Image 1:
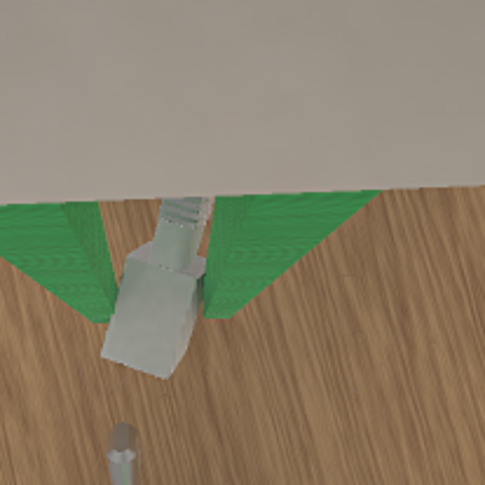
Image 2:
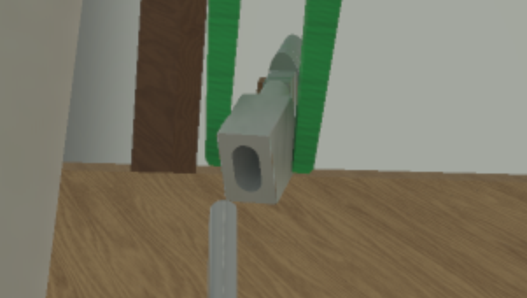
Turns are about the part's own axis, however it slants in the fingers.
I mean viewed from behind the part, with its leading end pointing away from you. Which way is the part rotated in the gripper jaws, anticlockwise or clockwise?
Clockwise
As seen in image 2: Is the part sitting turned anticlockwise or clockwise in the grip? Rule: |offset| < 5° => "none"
Anticlockwise
